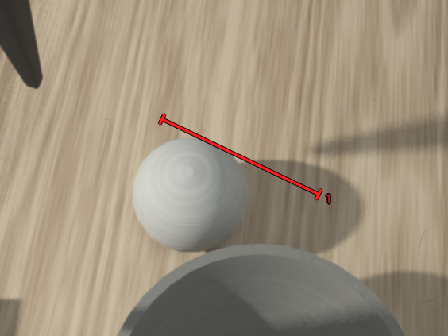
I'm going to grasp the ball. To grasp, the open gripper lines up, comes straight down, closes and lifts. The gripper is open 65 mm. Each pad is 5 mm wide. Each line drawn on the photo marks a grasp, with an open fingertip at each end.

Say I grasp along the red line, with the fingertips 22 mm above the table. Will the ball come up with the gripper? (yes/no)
no
